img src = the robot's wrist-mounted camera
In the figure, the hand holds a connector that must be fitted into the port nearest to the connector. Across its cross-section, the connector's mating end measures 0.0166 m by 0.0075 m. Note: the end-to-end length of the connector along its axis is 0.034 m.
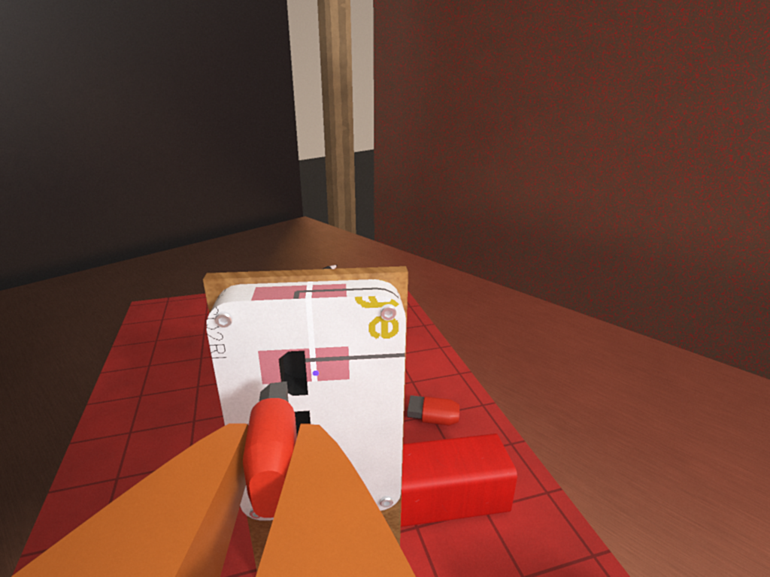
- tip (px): [275, 407]
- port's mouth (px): [293, 374]
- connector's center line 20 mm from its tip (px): [272, 453]
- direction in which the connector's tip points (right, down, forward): [-0.18, -0.35, 0.92]
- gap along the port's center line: 14.7 mm
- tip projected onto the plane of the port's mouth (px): [280, 376]
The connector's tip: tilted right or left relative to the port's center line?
left
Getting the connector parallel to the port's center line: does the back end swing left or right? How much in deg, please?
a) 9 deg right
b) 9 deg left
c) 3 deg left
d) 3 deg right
c
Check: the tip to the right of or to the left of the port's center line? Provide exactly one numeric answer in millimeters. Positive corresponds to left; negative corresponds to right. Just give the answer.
3.7
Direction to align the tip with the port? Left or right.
right
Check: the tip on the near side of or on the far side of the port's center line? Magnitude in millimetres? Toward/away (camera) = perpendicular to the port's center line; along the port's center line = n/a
far side, 1.5 mm
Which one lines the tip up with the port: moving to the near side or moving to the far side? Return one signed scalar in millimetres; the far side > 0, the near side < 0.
-1.5
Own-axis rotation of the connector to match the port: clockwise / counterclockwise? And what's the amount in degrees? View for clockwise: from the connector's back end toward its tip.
0 deg
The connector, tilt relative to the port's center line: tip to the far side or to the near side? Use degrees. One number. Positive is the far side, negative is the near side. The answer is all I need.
6
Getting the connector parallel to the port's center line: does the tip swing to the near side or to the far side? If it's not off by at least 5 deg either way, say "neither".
near side
